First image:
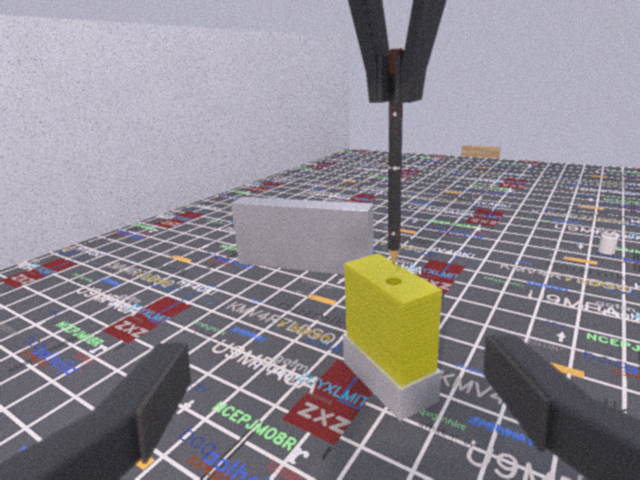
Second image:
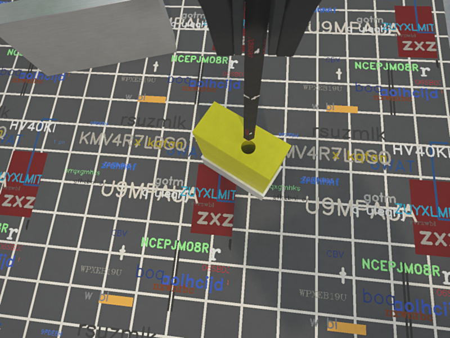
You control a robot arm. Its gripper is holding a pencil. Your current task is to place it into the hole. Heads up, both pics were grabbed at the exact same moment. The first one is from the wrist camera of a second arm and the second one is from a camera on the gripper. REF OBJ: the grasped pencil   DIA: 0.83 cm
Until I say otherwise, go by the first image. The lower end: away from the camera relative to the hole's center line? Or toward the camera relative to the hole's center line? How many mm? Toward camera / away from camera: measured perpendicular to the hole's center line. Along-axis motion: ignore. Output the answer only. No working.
away, 0.1 mm
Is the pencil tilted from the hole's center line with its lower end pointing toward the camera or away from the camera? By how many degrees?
0 degrees
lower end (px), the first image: [393, 265]
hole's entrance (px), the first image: [393, 281]
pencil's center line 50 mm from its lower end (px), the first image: [394, 192]
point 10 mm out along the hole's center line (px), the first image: [393, 267]
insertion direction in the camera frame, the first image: [0.05, 0.93, 0.37]
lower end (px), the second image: [248, 141]
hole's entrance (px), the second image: [248, 147]
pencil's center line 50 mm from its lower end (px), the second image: [250, 107]
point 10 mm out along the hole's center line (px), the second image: [248, 142]
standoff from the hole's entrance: 12.1 mm
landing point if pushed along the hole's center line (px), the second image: [248, 147]
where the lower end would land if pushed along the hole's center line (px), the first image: [393, 281]
